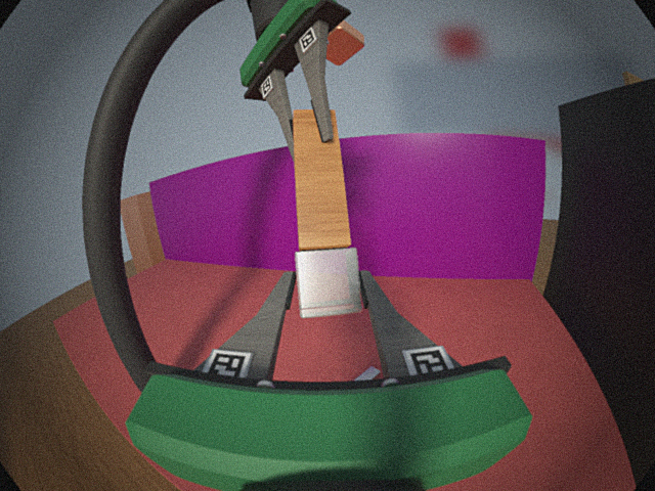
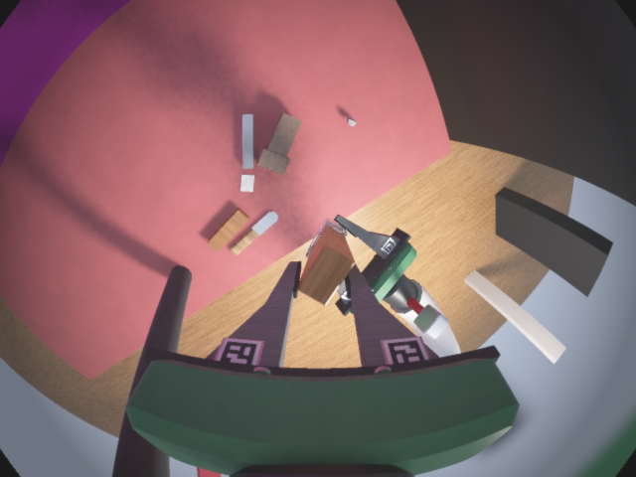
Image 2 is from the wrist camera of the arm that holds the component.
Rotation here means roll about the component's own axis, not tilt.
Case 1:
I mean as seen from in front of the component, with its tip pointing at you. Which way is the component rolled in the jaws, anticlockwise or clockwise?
anticlockwise
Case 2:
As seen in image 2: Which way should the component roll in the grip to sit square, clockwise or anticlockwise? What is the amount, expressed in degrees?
anticlockwise, 32°
